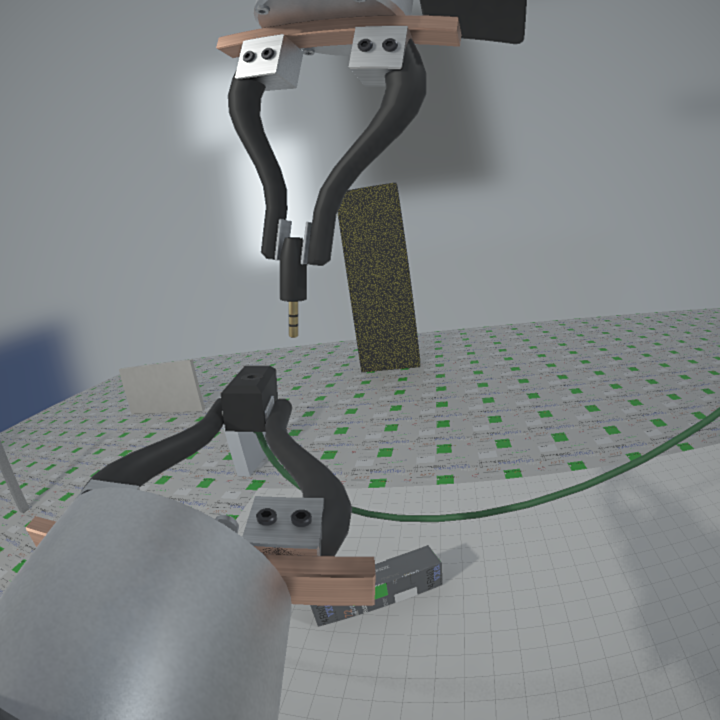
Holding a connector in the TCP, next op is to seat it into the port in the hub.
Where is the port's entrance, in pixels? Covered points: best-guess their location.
(252,376)
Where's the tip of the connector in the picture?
(293,336)
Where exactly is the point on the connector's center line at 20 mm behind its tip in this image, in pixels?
(293,281)
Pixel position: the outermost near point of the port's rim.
(251,378)
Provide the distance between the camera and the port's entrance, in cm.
15.5 cm
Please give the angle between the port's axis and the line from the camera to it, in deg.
73 deg
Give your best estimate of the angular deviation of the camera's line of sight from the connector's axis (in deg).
72 deg
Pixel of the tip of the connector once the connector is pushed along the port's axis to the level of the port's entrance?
(295,380)
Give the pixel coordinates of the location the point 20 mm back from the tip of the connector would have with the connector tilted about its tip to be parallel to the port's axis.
(291,281)
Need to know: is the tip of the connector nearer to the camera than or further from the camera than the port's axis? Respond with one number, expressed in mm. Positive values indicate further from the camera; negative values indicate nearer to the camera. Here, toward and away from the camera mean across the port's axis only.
-9.0
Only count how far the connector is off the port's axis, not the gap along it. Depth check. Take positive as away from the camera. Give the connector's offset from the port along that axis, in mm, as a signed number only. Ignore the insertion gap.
-9.0
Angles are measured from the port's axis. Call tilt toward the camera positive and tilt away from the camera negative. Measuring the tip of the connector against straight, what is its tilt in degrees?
-7°
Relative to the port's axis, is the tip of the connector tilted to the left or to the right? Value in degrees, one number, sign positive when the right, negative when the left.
-1
